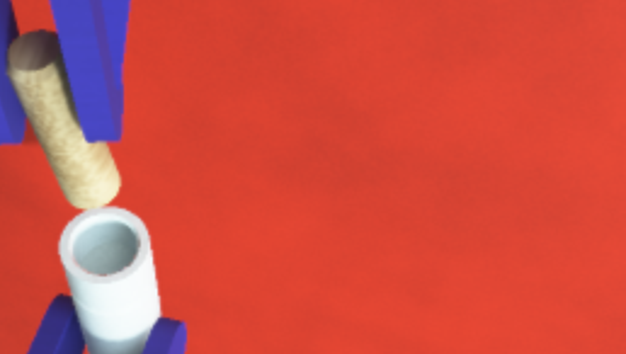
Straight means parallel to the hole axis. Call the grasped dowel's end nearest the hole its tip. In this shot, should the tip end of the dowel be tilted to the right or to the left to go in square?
It should be tilted to the left.
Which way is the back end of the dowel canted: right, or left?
It's canted left.
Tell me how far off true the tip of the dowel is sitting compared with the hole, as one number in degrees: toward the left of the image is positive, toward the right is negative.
-6.6°
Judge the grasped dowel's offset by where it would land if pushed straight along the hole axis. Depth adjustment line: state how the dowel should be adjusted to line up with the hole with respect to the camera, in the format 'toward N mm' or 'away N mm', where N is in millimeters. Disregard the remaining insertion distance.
toward 3.1 mm
